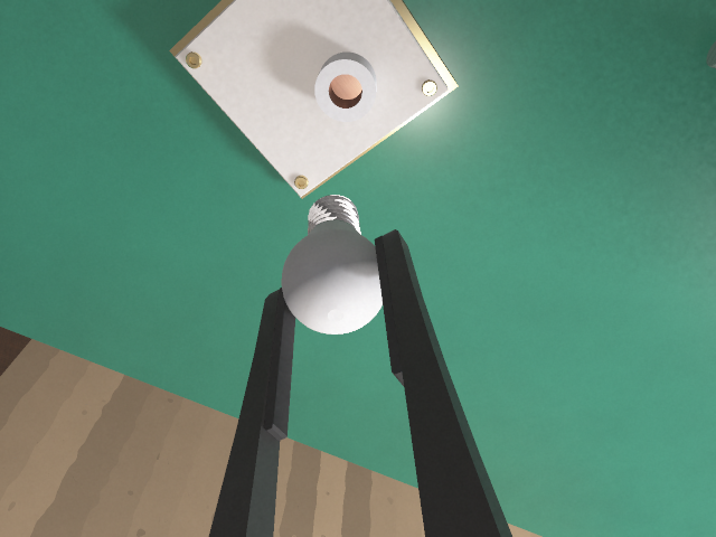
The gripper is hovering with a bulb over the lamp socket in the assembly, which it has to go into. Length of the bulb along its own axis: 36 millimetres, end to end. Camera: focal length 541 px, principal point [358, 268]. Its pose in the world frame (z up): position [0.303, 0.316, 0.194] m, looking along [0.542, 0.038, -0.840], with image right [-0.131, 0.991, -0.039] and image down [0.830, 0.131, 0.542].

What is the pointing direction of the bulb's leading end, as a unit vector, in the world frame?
[-0.04, -0.09, -0.99]
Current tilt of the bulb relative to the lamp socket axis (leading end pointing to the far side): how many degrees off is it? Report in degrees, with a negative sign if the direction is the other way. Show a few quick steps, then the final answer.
Leading end at [333, 215]
30 mm back along its center line: [335, 296]
If it were straight, that would be at [321, 289]
The difference has a component of 4.7 px to the far side
At about 4.32 px/mm, that's 4.7 / 4.32 = 1.1 mm
Its rear end leans asin(1.1 / 30) = 2° that way, so its leading end points to the near side
=> -2
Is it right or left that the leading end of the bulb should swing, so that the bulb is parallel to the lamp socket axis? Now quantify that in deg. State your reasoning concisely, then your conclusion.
Leading end at [333, 215]
30 mm back along its center line: [335, 296]
If it were straight, that would be at [321, 289]
The difference has a component of 15.0 px right
At about 5.31 px/mm, that's 15.0 / 5.31 = 2.8 mm
Its rear end leans asin(2.8 / 30) = 5° that way, so its leading end points left
=> 5° right
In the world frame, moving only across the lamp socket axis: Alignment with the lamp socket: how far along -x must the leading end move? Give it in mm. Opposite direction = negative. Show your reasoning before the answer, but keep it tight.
Move right ≈ -3.4 mm, along [0.07, 1.00, 0.00]
Move to the far side ≈ -4.2 mm, along [1.00, -0.07, 0.00]
x: -3.4 × 0.07 + -4.2 × 1.0 = -4.4 mm
=> 4.4
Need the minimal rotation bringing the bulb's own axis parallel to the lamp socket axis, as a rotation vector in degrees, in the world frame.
[5, -2, 0]
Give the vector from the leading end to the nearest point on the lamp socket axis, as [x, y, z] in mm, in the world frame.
[-4.5, -3.1, 0.0]
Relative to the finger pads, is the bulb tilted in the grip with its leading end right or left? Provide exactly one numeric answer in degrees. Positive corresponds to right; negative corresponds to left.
0
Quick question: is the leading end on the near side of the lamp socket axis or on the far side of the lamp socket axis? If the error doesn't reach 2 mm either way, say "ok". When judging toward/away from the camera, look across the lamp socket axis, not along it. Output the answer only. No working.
Far side
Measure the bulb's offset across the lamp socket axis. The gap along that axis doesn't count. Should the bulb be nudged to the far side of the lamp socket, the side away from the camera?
No
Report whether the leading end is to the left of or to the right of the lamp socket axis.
Right
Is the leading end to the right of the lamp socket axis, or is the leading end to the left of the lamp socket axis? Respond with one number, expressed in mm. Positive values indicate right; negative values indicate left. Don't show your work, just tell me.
3.4
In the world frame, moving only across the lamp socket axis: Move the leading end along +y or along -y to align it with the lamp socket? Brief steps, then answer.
Move right ≈ -3.4 mm, along [0.07, 1.00, 0.00]
Move to the far side ≈ -4.2 mm, along [1.00, -0.07, 0.00]
y: -3.4 × 1.0 + -4.2 × -0.07 = -3.1 mm
=> -y
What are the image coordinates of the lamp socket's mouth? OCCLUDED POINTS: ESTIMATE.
[345, 91]
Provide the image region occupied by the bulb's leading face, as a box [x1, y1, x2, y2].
[309, 194, 358, 236]
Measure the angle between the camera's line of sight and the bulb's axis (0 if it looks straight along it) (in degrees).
30
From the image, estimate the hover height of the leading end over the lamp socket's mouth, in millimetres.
90.4
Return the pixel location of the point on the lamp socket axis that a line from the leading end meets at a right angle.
[322, 197]
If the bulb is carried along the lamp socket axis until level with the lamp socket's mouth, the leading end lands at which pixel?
[352, 104]
